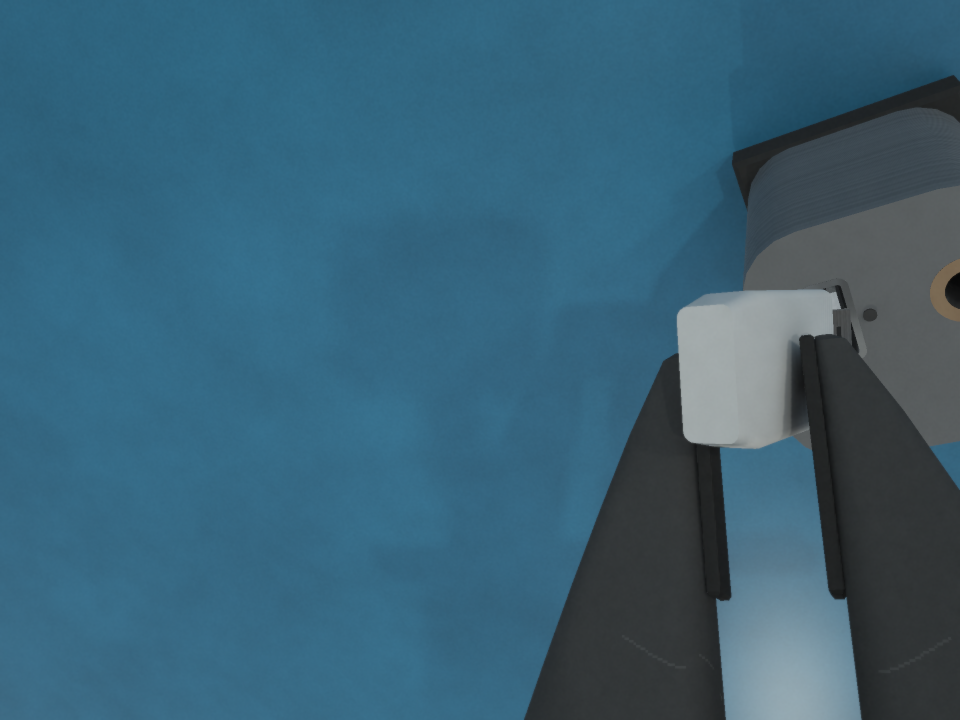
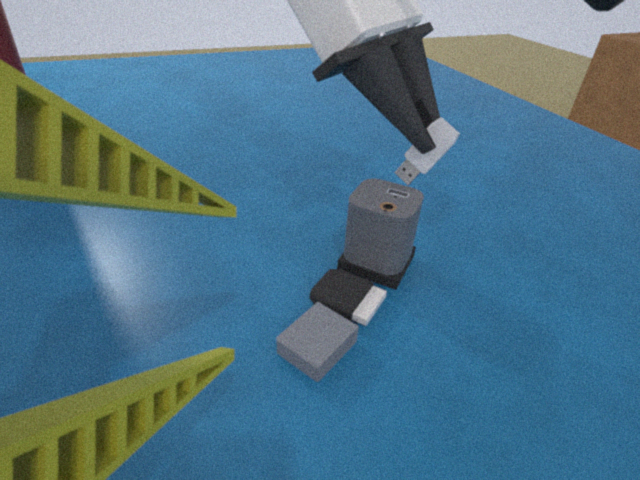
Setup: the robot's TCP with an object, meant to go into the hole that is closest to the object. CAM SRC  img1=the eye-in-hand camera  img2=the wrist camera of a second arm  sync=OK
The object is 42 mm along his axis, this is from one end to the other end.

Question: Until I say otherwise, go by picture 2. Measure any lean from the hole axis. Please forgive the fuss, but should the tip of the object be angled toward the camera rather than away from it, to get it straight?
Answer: No
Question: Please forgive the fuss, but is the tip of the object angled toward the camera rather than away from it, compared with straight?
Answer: Yes
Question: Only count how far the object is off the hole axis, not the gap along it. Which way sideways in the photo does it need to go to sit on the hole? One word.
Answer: left
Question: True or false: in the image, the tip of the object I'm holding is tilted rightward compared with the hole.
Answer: False
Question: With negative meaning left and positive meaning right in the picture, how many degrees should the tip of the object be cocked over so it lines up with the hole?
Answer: 31°
